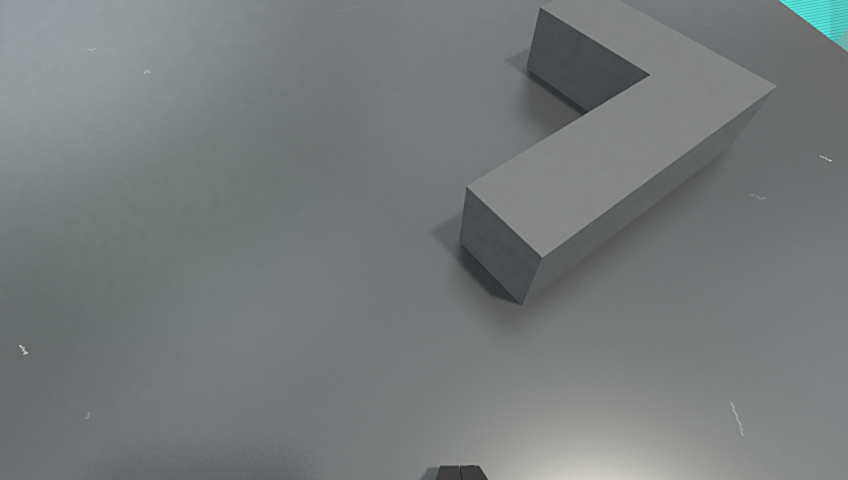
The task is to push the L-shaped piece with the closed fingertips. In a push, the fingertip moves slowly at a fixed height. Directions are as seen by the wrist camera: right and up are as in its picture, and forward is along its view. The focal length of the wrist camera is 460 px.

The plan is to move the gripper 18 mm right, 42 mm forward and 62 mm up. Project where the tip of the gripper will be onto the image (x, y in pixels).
(504, 218)

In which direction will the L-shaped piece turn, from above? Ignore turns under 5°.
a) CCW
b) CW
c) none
b
